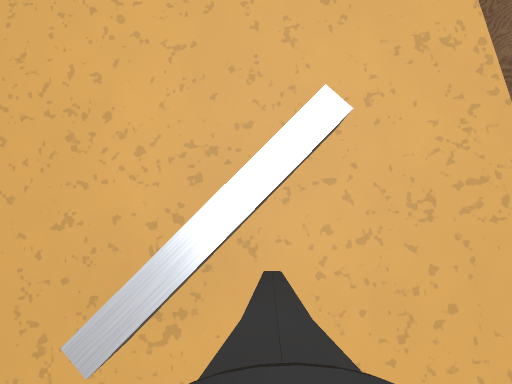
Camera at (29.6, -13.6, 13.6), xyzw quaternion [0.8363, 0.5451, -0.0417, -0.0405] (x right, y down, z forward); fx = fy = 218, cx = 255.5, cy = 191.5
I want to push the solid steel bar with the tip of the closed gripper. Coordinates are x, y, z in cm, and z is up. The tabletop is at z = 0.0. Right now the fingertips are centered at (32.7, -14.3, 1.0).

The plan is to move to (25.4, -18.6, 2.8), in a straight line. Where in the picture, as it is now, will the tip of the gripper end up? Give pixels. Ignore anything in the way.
(137, 181)

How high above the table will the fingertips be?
2.8 cm

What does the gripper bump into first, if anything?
The solid steel bar

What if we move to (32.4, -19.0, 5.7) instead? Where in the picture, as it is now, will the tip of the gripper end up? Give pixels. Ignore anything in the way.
(150, 358)
